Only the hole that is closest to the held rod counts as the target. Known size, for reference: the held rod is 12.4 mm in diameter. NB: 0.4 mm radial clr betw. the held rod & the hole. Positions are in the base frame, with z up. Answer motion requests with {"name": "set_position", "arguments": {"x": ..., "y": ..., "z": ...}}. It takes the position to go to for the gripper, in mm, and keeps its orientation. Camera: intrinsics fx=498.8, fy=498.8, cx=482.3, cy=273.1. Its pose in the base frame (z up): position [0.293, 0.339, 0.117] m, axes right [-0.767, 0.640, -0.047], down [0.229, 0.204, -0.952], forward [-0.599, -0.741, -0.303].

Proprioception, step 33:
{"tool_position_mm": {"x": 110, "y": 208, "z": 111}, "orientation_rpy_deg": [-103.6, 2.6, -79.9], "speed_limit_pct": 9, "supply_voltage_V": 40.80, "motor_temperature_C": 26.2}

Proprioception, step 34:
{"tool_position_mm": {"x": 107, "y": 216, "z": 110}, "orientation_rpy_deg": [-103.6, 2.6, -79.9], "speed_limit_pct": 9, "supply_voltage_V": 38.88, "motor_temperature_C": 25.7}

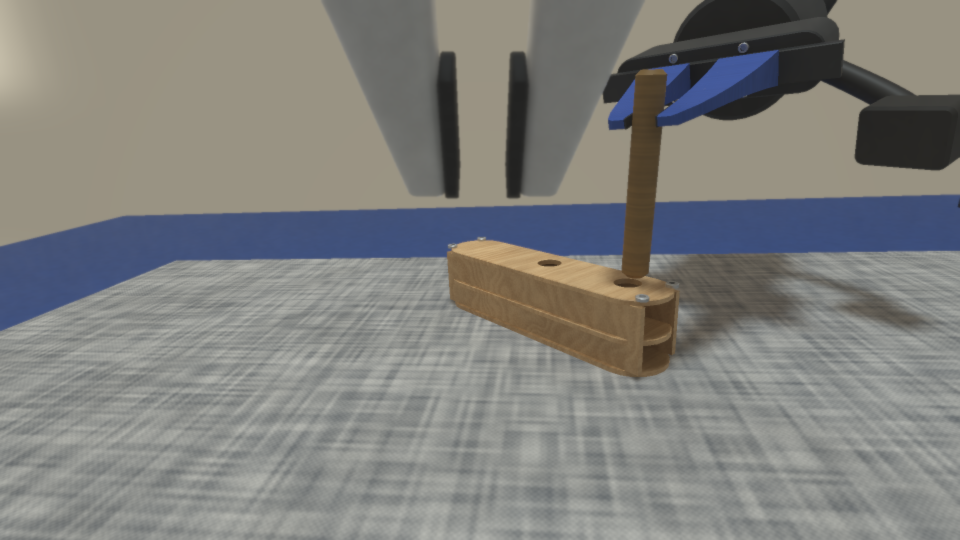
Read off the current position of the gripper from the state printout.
{"x": 107, "y": 216, "z": 110}
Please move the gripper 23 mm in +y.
{"name": "set_position", "arguments": {"x": 107, "y": 239, "z": 110}}
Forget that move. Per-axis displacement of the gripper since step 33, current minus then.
{"x": -3, "y": 8, "z": -1}
